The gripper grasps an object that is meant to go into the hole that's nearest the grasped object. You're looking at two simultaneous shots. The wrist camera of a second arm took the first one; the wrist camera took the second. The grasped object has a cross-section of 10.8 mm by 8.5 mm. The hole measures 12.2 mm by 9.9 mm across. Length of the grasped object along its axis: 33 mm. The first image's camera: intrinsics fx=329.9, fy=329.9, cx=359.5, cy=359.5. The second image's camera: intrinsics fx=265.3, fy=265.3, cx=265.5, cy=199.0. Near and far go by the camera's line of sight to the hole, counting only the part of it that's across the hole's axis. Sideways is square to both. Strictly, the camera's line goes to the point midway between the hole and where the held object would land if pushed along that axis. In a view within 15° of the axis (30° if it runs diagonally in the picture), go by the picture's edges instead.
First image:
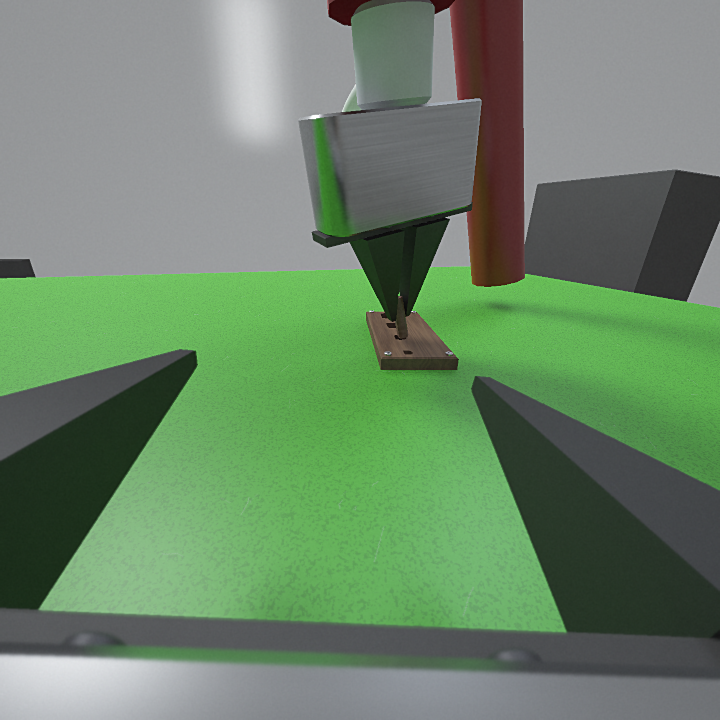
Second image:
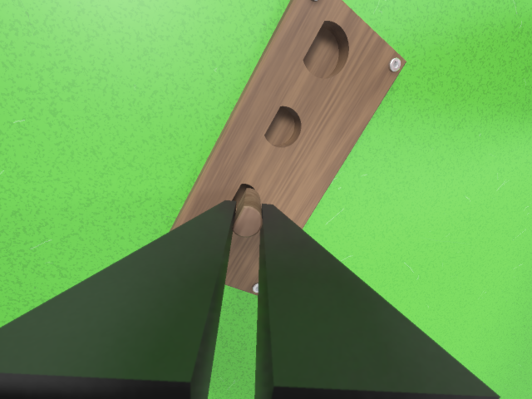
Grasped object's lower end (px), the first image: [402, 336]
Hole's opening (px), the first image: [399, 337]
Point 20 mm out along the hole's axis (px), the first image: [400, 313]
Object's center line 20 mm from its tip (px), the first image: [398, 313]
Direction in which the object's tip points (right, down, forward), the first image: [0.21, 0.90, 0.39]
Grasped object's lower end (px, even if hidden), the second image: [248, 199]
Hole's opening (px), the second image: [243, 196]
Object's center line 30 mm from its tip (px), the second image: [246, 219]
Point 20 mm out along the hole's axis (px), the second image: [252, 213]
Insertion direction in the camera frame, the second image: [-0.25, -0.32, 0.92]
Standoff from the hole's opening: 1 mm
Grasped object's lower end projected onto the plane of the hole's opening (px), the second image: [248, 199]
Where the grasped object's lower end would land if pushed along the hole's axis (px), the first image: [402, 337]

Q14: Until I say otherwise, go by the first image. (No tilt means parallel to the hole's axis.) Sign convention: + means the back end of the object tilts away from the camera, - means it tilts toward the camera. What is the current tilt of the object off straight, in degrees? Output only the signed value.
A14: -3

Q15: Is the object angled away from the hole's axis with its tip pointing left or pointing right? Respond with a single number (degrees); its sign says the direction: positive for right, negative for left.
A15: 13

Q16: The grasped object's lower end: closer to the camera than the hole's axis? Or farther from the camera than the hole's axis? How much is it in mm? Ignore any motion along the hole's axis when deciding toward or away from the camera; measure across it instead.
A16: 0 mm

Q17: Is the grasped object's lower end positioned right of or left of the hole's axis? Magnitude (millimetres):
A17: Right, 2 mm

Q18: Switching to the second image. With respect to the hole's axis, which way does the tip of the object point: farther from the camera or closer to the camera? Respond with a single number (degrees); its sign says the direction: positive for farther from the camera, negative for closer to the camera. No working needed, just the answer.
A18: 11

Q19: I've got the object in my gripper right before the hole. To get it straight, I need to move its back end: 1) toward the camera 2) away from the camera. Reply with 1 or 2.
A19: 2
